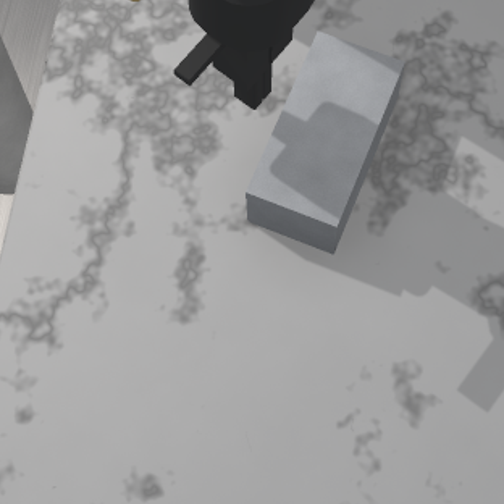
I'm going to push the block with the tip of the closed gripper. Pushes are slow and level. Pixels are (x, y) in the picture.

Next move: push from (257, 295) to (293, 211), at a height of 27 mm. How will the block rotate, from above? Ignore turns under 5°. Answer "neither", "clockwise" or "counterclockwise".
neither

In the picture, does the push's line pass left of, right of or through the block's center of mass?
Through it

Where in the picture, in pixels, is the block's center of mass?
(325, 142)
